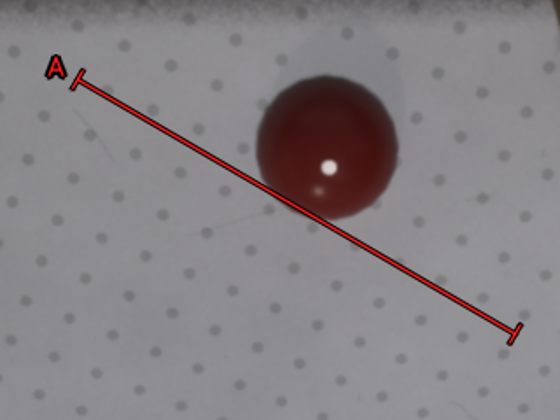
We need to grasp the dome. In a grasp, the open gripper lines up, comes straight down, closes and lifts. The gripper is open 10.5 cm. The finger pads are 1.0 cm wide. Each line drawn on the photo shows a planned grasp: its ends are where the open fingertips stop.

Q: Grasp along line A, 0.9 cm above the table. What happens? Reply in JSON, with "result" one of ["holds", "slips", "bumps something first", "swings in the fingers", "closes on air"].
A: {"result": "slips"}
